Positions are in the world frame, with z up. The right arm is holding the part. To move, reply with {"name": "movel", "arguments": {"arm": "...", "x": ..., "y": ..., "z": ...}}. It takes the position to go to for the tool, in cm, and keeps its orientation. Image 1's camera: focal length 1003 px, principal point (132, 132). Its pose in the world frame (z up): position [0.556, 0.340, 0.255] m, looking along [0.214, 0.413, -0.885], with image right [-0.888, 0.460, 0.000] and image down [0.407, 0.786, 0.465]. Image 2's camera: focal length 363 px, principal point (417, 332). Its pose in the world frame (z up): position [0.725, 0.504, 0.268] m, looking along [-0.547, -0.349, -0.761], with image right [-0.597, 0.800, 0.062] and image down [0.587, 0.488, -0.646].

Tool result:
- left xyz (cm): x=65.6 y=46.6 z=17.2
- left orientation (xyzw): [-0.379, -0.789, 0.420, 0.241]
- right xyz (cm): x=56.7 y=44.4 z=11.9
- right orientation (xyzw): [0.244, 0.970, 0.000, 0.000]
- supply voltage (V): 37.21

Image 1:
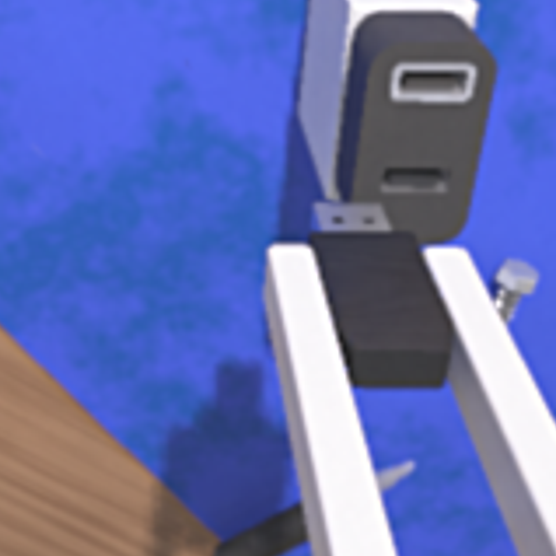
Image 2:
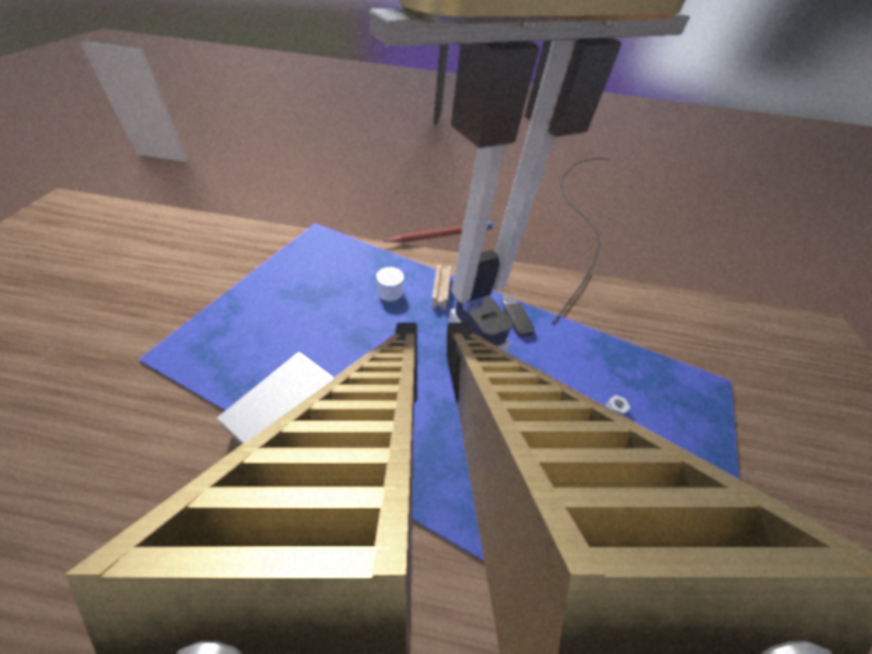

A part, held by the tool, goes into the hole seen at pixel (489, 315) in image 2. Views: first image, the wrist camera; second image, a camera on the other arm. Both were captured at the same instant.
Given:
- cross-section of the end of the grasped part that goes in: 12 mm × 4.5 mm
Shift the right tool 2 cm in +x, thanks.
{"name": "movel", "arguments": {"arm": "right", "x": 58.7, "y": 44.4, "z": 11.9}}
